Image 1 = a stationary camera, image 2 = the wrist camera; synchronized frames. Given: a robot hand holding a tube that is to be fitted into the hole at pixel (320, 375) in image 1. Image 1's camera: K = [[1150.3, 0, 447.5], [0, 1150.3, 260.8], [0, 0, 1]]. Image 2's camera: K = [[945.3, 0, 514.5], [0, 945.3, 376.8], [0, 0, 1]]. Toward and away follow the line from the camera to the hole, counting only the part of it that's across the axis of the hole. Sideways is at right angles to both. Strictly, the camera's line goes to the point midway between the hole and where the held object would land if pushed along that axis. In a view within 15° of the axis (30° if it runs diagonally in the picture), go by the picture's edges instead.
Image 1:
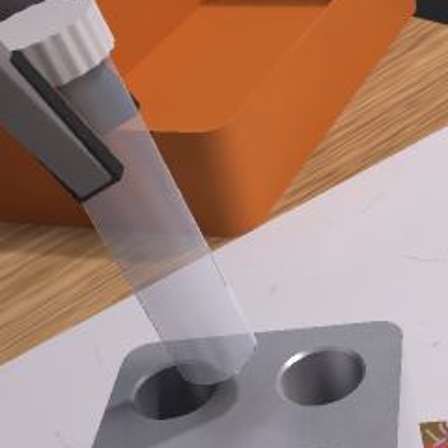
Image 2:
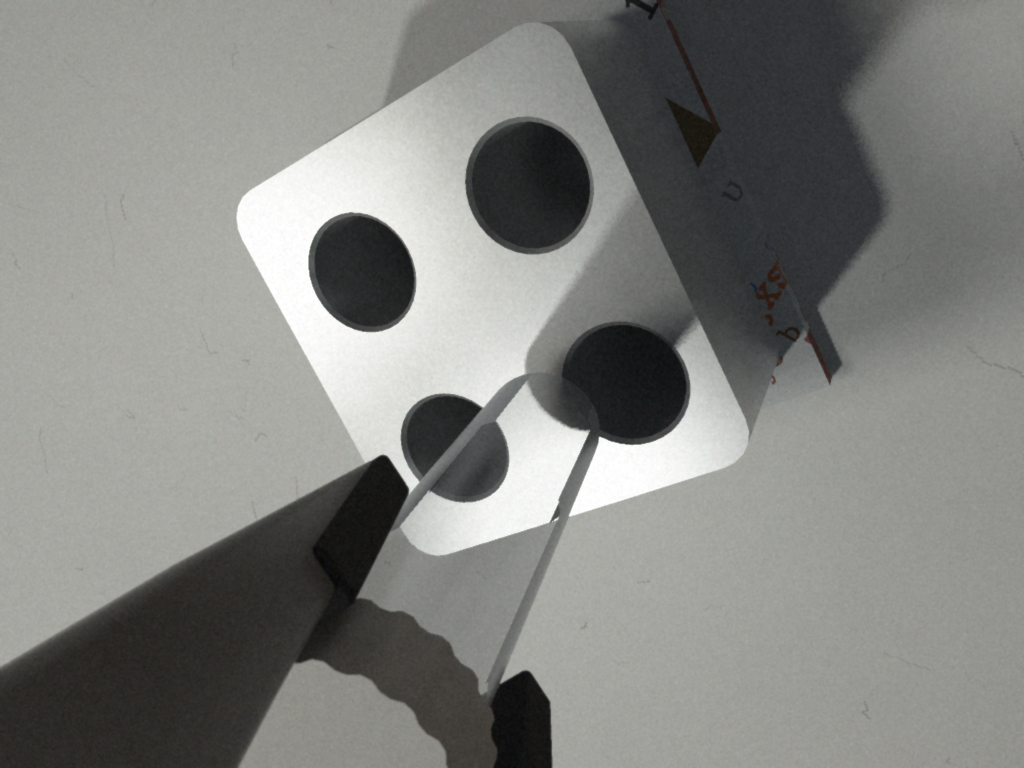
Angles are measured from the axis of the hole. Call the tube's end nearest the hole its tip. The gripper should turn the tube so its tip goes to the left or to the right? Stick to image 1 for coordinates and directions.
So the tip goes to the left.

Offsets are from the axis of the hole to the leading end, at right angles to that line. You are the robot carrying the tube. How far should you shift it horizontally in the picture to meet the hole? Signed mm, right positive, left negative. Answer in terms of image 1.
+23.5 mm
